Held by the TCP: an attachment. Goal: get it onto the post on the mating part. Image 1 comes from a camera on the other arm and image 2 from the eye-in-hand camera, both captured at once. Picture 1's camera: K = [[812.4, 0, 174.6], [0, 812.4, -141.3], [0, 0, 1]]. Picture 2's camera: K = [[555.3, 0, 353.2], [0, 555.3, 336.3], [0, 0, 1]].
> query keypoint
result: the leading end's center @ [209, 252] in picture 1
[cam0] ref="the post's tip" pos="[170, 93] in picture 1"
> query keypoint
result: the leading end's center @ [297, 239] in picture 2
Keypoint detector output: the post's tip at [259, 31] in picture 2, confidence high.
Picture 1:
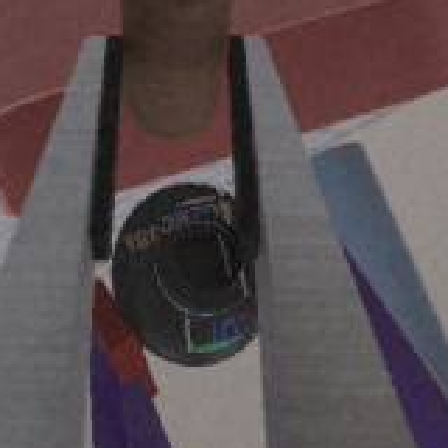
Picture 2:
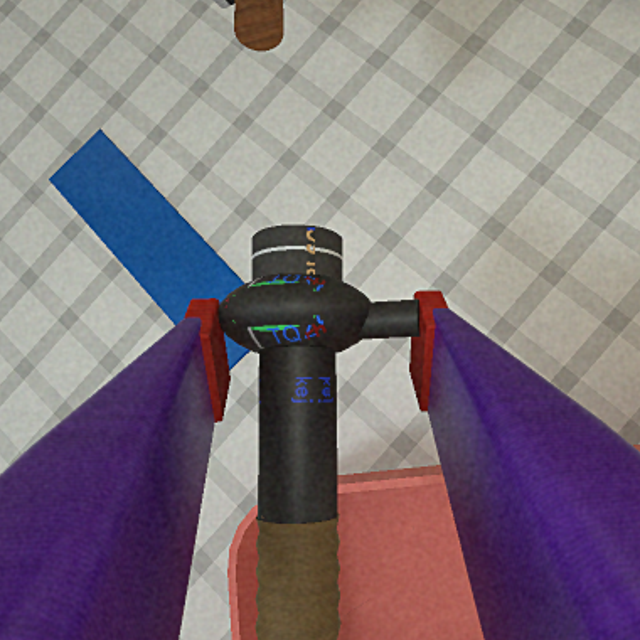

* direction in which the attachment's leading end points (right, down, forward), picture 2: [-0.02, -0.99, 0.14]

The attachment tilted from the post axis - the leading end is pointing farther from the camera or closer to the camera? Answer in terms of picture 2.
closer

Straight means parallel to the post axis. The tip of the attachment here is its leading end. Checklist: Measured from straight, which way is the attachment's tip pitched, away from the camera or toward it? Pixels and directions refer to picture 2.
The tip is pitched 11° toward the camera.
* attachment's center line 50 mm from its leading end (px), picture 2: [298, 486]
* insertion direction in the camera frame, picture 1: [0.04, -0.71, -0.71]
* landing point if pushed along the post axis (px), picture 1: [241, 82]
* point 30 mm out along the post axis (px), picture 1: [163, 193]
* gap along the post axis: 59 mm
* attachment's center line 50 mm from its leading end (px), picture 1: [168, 297]
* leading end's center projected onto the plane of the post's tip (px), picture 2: [293, 21]
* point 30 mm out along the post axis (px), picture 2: [258, 133]

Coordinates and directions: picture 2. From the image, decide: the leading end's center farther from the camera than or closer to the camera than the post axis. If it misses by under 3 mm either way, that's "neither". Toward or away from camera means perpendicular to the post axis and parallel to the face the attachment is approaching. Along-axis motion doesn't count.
closer

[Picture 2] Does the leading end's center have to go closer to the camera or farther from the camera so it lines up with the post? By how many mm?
farther, 4 mm
